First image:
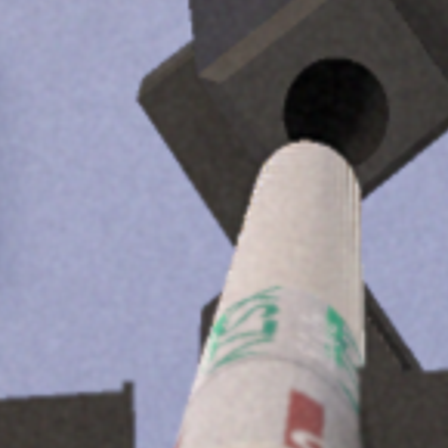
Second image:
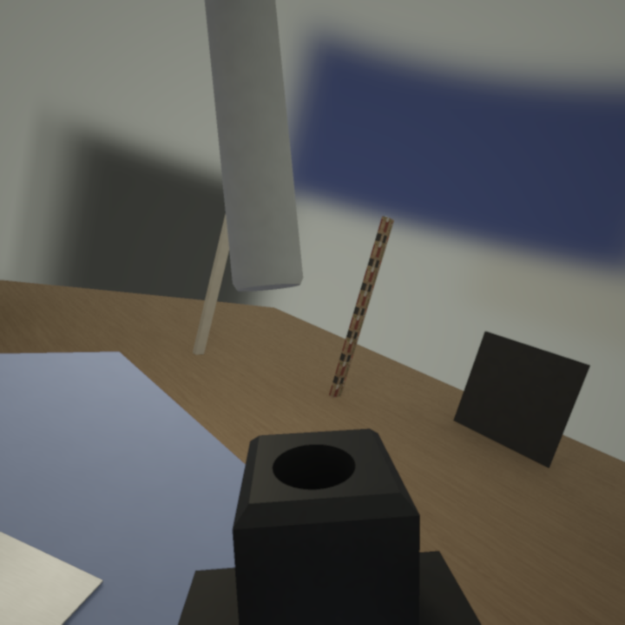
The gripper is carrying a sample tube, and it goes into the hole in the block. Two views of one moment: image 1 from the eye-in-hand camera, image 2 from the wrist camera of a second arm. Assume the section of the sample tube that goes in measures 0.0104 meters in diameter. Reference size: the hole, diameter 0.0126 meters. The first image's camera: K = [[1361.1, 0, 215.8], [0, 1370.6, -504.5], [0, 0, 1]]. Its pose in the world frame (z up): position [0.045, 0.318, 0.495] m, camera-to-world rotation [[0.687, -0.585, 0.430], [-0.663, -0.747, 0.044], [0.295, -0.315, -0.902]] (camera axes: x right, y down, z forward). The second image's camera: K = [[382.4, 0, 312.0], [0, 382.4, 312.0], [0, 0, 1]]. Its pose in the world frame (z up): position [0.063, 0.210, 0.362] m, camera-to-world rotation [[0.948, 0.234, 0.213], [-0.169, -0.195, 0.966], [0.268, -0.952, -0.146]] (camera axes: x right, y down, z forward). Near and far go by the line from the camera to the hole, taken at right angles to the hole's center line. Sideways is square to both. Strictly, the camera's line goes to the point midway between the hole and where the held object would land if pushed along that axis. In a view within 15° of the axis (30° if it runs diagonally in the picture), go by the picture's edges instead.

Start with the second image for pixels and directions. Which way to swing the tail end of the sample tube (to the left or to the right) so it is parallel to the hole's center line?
right

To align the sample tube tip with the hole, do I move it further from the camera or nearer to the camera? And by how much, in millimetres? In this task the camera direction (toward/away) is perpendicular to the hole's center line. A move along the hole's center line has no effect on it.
3.1 mm nearer

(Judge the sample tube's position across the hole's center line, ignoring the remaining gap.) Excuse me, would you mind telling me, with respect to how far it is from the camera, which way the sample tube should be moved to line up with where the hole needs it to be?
Nearer the camera

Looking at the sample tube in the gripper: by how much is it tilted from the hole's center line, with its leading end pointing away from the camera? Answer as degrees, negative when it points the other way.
-9

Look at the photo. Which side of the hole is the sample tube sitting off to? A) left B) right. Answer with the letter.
A

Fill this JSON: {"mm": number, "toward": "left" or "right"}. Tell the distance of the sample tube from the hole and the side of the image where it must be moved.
{"mm": 5.5, "toward": "right"}
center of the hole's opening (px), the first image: (336, 113)
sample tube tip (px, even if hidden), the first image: (307, 197)
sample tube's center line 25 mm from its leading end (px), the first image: (297, 270)
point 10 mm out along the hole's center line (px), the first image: (347, 138)
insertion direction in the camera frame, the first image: [-0.04, 0.17, 0.98]
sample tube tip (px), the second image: (269, 287)
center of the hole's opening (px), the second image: (313, 464)
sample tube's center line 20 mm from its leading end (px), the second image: (255, 153)
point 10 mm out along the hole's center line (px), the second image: (311, 401)
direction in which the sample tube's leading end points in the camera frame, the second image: [0.10, 0.99, -0.01]
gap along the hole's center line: 26.8 mm
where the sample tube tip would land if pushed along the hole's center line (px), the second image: (277, 456)
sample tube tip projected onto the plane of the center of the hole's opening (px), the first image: (282, 120)

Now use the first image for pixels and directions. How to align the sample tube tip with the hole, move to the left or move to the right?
right

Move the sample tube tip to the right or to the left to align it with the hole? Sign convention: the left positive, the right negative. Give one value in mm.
-6.1
